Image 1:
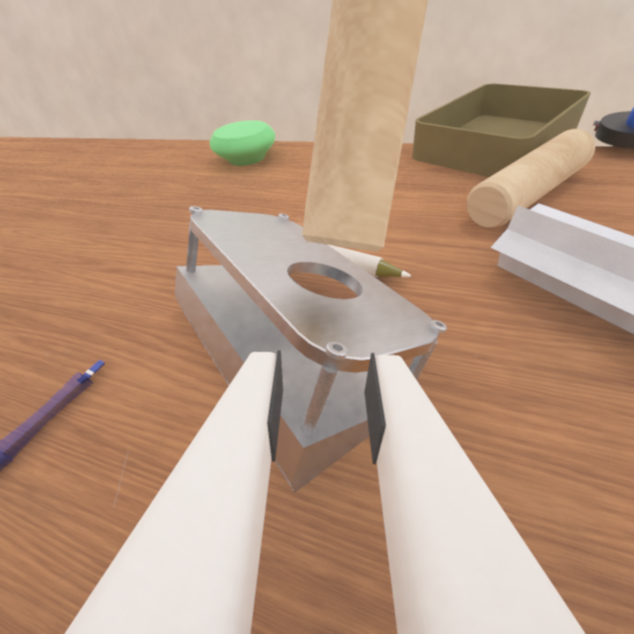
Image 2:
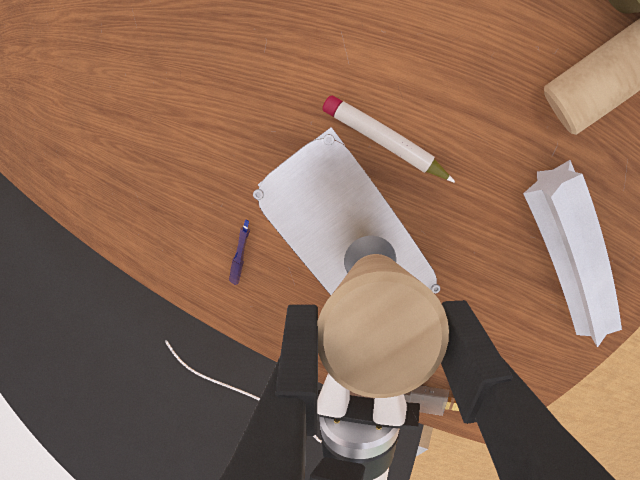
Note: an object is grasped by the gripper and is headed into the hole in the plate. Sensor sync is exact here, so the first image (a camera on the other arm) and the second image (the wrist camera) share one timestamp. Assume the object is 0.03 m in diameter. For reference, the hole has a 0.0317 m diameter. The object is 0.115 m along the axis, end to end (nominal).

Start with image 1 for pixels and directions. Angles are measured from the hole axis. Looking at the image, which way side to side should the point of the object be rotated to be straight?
Left
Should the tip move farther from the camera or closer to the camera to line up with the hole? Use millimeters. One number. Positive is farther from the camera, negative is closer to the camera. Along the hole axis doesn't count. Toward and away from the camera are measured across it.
5
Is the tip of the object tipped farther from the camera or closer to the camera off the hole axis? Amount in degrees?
Closer, 17°
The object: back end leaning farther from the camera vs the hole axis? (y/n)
Yes
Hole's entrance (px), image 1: (325, 279)
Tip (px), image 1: (341, 246)
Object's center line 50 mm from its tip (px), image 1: (365, 96)
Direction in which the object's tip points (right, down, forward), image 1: [-0.14, 0.97, 0.20]
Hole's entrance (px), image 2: (370, 260)
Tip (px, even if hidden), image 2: (375, 280)
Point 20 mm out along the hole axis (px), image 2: (374, 274)
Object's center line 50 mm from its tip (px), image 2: (377, 294)
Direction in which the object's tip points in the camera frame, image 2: [0.15, 0.02, 0.99]
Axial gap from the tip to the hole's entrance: 16 mm
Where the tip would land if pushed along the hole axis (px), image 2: (372, 269)
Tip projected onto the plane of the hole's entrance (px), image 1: (329, 285)
